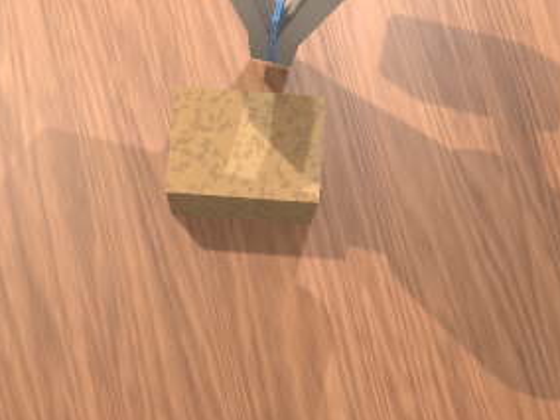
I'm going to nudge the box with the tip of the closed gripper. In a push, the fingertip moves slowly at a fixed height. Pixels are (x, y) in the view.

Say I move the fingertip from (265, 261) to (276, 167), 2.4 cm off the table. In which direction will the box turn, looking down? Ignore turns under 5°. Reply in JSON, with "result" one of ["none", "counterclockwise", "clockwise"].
{"result": "counterclockwise"}
